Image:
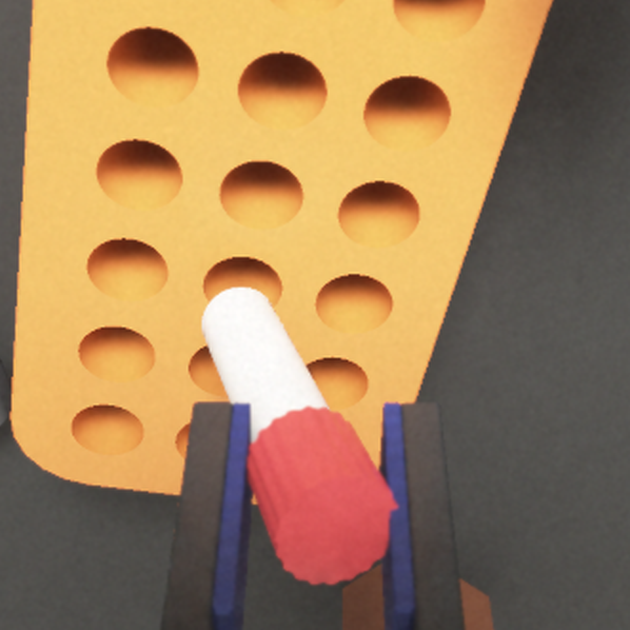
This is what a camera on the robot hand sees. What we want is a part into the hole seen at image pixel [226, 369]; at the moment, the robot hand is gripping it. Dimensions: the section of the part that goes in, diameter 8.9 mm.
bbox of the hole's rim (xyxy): [188, 342, 263, 396]
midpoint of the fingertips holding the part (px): (316, 442)
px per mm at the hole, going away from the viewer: 5.5
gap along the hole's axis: 5.1 mm
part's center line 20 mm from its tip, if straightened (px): (222, 442)
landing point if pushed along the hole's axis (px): (239, 290)
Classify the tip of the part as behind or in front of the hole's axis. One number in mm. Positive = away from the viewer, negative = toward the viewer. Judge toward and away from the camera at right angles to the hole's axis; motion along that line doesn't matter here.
-13.7
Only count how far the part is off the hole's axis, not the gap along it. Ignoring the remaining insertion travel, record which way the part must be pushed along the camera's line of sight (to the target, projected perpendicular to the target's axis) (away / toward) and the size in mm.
Away, 13.7 mm
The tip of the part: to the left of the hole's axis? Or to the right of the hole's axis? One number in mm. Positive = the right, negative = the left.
0.6
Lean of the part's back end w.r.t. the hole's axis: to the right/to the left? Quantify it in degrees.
14° right
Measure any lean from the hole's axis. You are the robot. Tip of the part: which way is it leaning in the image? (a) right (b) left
b
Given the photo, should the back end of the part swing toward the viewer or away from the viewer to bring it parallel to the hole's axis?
away
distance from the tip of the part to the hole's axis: 13.7 mm
